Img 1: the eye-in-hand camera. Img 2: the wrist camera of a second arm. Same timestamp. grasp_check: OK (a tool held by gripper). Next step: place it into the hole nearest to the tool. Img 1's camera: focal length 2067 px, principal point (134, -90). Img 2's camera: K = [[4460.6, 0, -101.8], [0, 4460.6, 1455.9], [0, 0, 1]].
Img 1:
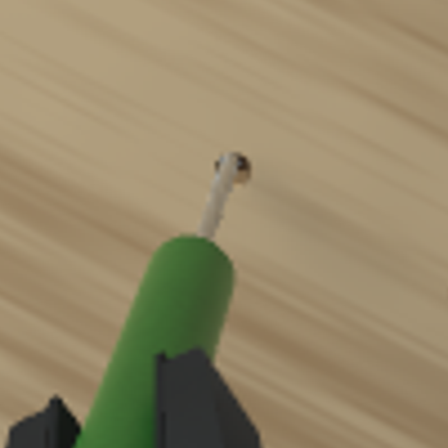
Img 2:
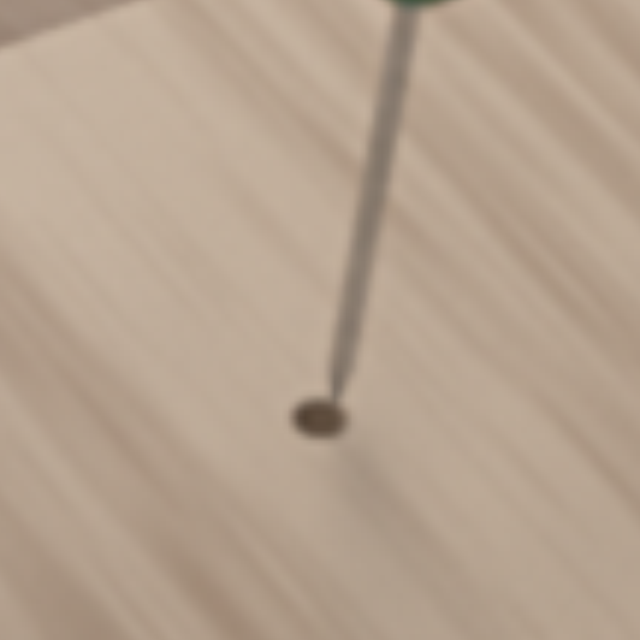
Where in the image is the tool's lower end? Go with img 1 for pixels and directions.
(233, 153)

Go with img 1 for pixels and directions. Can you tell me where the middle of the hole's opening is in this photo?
(233, 170)

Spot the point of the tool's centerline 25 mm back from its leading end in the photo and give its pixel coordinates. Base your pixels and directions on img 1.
(204, 236)

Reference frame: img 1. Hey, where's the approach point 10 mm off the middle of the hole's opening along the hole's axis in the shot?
(219, 206)

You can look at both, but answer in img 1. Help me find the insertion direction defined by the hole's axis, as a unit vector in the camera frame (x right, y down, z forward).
[0.19, -0.25, 0.95]

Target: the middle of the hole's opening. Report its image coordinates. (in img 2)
(319, 418)

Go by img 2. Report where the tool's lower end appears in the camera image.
(335, 400)

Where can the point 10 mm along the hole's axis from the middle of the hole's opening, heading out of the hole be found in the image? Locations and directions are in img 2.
(331, 305)

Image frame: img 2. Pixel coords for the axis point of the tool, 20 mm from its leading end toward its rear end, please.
(378, 164)

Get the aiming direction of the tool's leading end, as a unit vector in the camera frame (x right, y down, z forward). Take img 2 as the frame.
[-0.06, 0.58, 0.81]

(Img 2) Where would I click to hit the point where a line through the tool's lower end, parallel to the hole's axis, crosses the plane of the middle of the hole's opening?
(334, 402)

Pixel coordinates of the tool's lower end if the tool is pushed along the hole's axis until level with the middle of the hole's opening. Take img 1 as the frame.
(233, 153)

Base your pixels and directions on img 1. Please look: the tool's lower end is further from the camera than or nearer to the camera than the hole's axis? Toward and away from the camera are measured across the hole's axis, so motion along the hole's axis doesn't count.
nearer

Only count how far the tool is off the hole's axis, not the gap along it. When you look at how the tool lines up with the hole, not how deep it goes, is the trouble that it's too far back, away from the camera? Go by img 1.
No

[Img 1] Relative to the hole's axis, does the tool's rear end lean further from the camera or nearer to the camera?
nearer

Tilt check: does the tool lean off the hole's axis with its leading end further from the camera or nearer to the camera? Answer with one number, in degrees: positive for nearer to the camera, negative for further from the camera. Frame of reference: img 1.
-4
